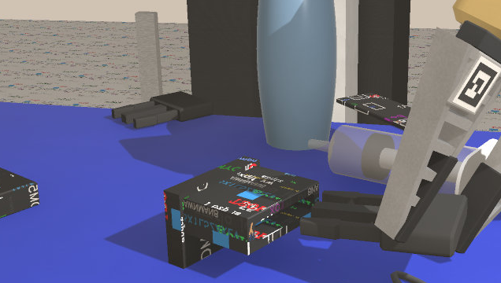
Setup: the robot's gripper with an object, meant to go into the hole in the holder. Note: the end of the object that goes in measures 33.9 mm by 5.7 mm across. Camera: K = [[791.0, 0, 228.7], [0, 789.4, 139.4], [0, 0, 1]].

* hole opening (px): [285, 216]
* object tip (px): [313, 211]
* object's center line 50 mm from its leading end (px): [455, 224]
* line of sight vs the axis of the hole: 56 deg
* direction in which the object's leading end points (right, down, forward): [-0.92, -0.05, 0.39]
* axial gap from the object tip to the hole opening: 5.0 mm
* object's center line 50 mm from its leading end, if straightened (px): [440, 247]
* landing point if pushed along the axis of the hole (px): [301, 208]

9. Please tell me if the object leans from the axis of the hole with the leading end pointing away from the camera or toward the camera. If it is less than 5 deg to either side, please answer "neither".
toward

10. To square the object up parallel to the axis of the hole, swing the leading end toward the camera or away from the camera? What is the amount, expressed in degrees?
away, 15 deg

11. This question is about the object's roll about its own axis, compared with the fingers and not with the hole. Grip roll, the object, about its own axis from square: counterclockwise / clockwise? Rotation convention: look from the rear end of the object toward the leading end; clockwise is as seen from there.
counterclockwise

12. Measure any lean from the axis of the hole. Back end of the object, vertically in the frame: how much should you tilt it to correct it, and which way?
11°, down

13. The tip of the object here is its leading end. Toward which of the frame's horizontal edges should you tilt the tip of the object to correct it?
Toward the top edge

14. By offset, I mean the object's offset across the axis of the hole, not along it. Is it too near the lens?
No

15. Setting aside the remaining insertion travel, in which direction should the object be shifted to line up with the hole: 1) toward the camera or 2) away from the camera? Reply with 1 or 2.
1
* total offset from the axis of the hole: 9.6 mm
